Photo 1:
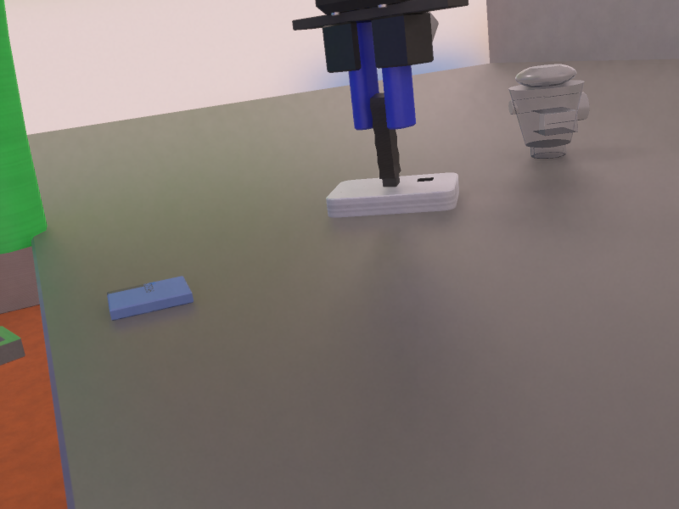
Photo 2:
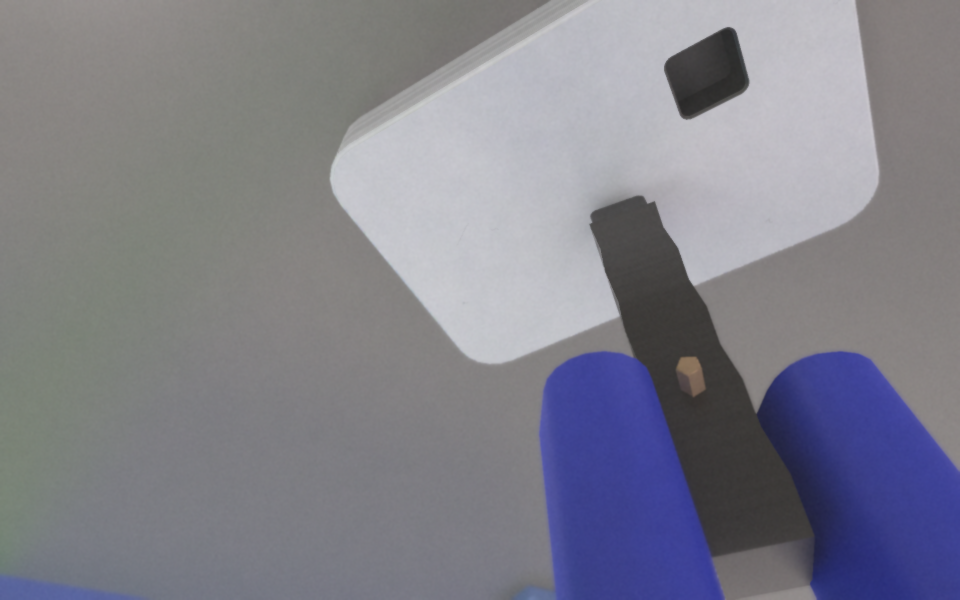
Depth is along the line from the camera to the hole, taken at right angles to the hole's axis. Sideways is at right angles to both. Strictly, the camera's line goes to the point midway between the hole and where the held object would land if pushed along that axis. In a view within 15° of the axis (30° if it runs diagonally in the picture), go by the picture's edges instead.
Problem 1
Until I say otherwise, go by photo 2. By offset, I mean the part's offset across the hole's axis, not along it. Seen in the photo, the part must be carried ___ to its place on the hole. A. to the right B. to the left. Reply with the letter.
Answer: A
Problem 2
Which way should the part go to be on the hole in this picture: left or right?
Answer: right
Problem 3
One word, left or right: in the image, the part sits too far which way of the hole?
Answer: left
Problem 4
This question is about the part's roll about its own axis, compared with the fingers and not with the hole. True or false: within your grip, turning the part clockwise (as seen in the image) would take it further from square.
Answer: False
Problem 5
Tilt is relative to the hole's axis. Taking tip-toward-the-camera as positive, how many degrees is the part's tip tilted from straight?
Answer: 6 degrees
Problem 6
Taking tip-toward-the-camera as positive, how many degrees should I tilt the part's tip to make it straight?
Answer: -6 degrees
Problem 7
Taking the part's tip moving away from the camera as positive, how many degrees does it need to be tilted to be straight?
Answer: 6°
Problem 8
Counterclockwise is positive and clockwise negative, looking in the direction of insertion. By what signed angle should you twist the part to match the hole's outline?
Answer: +8°
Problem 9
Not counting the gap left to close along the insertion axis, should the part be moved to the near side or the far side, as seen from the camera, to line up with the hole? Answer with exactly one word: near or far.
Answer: near
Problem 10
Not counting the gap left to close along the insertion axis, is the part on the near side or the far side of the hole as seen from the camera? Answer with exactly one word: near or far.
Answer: far
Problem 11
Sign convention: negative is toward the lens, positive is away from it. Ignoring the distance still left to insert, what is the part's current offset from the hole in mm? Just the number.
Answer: 12.4
